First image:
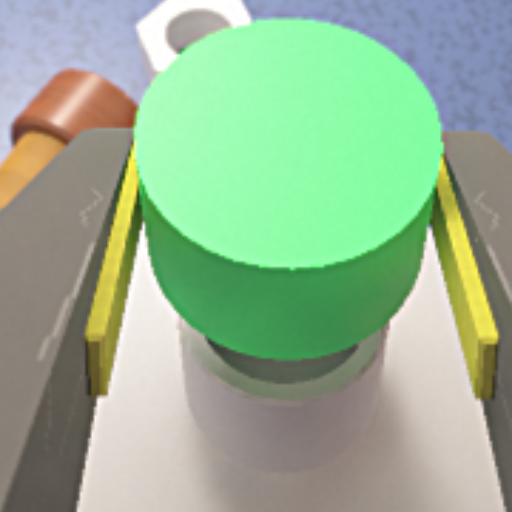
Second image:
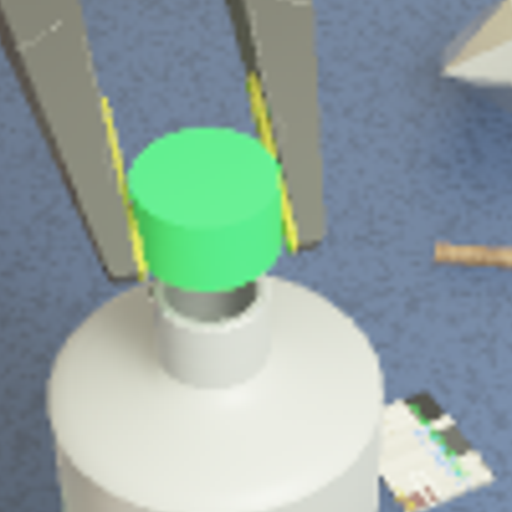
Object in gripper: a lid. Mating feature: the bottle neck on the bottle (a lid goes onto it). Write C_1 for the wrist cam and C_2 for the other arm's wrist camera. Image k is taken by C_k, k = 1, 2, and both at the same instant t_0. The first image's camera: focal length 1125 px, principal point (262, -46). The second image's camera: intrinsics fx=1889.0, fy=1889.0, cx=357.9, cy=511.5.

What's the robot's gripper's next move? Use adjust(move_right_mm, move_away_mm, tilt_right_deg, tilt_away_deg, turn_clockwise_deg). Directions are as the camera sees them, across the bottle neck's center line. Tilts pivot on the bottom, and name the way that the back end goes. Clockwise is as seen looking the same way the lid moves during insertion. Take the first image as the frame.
adjust(0.0, -0.4, 0, 0, 0)
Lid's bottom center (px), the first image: (285, 230)
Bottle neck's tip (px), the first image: (283, 299)
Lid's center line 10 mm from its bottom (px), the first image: (287, 164)
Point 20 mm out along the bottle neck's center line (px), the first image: (287, 178)
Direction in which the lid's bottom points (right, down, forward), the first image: [0.00, 0.72, 0.69]
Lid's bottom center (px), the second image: (208, 241)
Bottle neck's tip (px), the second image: (210, 288)
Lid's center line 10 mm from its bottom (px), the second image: (206, 197)
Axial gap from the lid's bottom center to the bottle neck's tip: 11.4 mm
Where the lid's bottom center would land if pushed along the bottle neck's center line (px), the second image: (211, 289)
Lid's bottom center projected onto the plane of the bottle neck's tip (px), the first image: (283, 295)
